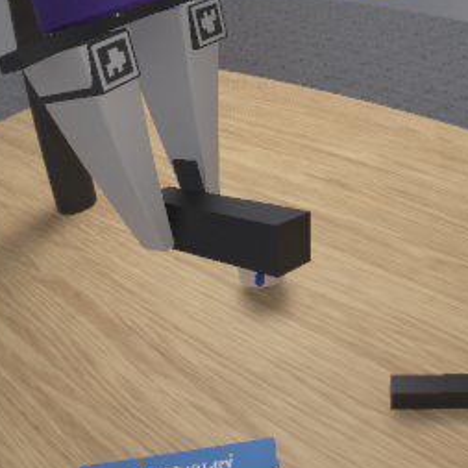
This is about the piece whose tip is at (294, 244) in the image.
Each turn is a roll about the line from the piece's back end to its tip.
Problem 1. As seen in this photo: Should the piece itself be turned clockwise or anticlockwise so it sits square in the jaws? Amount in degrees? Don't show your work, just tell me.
14° anticlockwise

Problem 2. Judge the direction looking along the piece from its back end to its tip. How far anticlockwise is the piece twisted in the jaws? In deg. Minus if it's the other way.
14

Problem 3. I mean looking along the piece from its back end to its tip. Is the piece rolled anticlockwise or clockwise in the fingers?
anticlockwise
